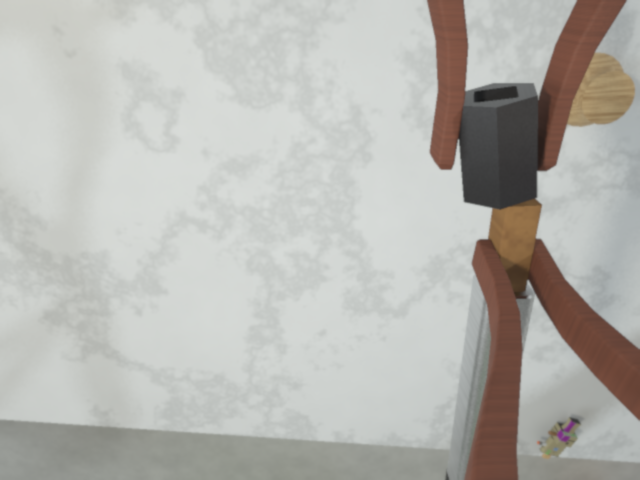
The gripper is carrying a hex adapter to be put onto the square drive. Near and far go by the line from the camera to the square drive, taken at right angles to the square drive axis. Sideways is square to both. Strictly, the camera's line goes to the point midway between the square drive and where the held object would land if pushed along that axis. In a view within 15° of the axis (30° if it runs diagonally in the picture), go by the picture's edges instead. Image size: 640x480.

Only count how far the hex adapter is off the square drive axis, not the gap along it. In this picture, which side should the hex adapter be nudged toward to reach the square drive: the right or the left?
It should be nudged toward the right.
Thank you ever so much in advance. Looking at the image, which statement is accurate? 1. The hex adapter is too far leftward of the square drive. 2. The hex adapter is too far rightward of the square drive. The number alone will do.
1
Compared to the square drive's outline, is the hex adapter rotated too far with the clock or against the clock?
with
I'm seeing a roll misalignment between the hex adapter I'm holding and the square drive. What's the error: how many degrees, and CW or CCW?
19° CW
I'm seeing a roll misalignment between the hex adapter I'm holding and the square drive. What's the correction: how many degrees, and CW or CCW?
19° CCW
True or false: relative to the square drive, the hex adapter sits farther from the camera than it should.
False
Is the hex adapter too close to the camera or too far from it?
Too close
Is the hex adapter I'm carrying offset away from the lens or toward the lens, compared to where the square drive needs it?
It's offset toward the lens.
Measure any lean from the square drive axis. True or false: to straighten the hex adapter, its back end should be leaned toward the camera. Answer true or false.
false
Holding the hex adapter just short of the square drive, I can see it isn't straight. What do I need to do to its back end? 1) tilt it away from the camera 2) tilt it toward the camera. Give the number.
1
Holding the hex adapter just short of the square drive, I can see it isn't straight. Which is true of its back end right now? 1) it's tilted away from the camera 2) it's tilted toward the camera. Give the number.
2
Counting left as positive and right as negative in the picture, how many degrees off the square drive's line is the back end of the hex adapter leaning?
9°
